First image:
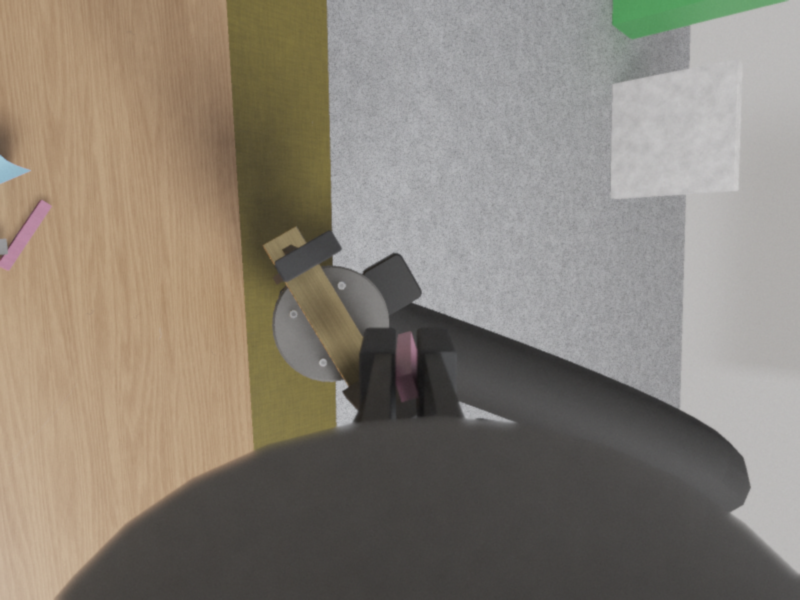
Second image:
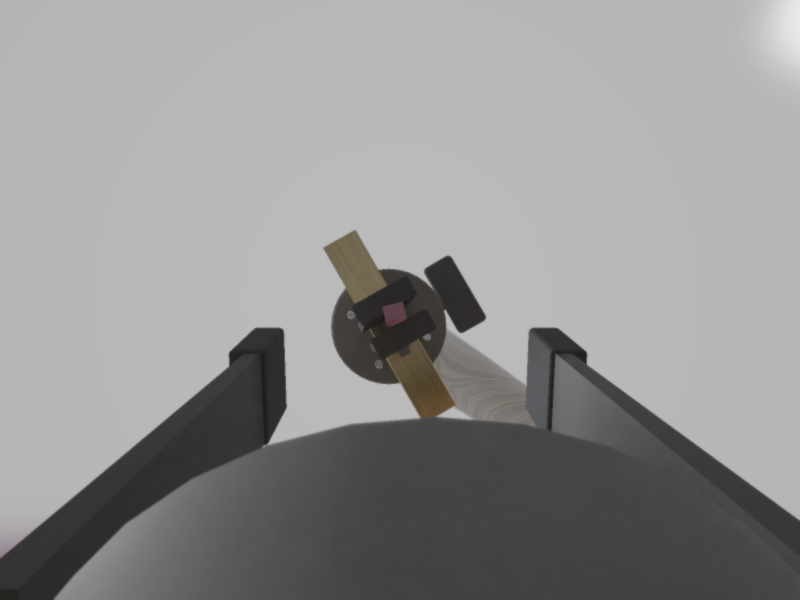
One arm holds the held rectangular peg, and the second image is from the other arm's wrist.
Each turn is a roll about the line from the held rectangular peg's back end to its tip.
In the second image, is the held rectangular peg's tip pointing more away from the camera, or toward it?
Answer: toward
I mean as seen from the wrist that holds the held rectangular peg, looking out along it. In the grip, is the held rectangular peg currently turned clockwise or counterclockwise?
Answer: counterclockwise
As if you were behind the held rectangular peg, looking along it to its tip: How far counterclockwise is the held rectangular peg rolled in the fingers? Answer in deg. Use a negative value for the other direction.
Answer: 16
